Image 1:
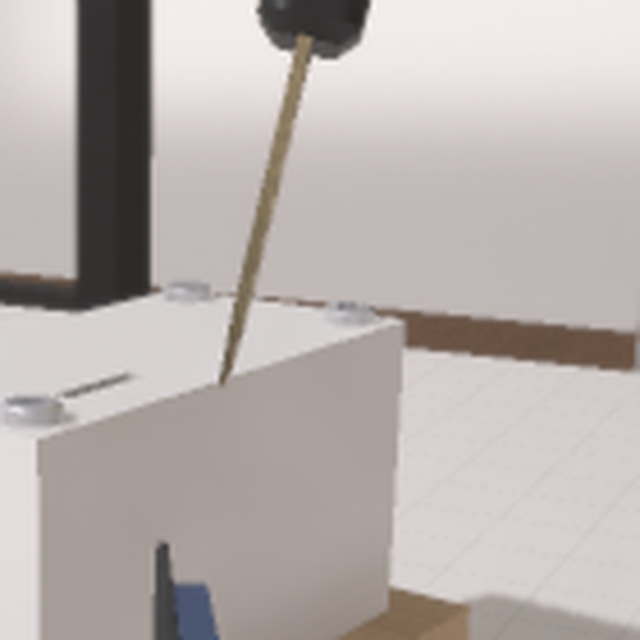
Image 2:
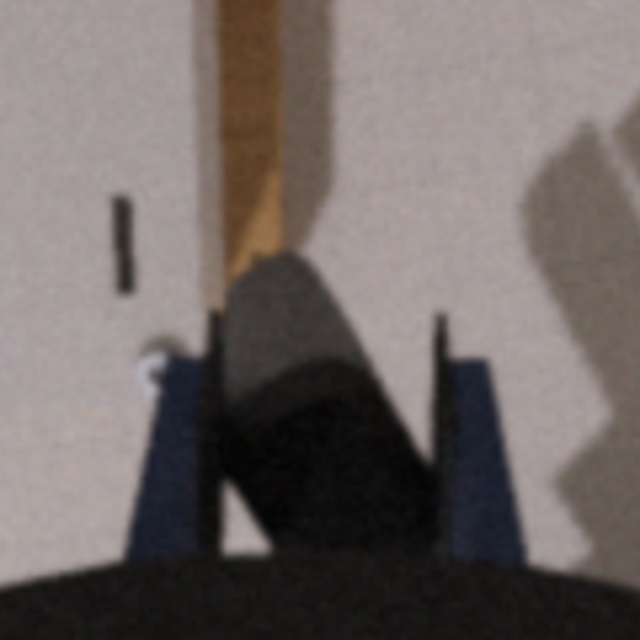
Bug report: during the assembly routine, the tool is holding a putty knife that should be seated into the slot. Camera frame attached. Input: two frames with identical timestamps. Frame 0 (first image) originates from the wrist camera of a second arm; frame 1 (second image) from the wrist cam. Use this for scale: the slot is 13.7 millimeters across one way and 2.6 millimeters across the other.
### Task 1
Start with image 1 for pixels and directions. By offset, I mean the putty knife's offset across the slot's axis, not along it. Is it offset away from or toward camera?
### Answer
Toward
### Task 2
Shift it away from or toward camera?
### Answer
Away
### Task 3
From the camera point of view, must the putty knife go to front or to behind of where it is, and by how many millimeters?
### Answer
To behind, 15.1 mm
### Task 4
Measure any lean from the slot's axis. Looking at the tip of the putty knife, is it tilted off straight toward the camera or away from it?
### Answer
Toward
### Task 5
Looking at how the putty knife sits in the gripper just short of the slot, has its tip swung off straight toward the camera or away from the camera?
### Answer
Its tip has swung 11° toward the camera.
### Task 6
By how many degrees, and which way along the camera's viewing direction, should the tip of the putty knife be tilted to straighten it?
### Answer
11° away from the camera
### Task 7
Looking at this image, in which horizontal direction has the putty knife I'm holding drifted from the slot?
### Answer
To the right.
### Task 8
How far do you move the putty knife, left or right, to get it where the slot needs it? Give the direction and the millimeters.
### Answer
13.4 mm left
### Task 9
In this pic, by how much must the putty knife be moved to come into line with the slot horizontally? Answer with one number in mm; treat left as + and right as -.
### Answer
+13.4 mm
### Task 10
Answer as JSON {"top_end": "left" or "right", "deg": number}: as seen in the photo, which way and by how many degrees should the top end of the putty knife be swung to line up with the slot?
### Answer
{"top_end": "left", "deg": 13}
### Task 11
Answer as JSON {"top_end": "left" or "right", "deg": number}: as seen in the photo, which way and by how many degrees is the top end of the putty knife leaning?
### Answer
{"top_end": "right", "deg": 13}
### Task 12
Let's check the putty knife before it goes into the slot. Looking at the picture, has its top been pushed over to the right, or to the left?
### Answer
Right
